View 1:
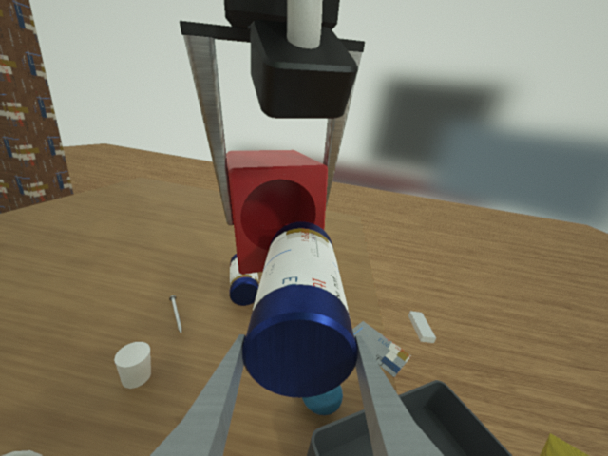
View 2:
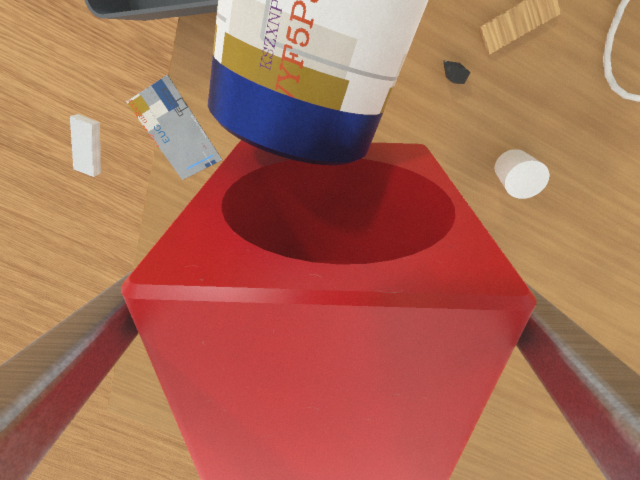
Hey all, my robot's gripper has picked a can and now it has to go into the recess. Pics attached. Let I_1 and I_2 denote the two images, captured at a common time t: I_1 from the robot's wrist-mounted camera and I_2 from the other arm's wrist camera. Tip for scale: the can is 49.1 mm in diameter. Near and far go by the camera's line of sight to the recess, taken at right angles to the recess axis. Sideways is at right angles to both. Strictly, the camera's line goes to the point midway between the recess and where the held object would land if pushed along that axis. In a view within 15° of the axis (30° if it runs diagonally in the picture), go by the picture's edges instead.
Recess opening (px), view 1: x=279, y=217
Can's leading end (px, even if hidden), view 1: x=301, y=249
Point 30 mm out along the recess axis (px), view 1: x=288, y=233
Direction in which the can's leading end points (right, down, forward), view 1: [0.00, -0.38, 0.92]
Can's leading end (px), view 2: x=291, y=129
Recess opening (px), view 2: x=338, y=195
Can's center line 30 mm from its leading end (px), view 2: x=318, y=19
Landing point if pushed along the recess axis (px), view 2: x=292, y=159
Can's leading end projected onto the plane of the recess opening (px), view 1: x=298, y=244
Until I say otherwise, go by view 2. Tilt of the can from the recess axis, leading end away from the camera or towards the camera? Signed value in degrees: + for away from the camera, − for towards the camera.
3
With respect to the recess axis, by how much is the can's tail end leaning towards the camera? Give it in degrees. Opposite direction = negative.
3
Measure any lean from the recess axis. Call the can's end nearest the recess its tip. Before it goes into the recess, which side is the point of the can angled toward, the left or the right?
It's angled toward the left.
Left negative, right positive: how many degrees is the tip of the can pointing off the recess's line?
-16°
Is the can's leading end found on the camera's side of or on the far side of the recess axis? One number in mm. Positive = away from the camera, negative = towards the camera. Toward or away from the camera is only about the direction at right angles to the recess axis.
26.3
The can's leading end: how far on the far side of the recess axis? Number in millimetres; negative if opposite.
26.3
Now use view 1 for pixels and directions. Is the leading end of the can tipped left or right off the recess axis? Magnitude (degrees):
Right, 14 deg
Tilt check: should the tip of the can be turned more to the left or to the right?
left
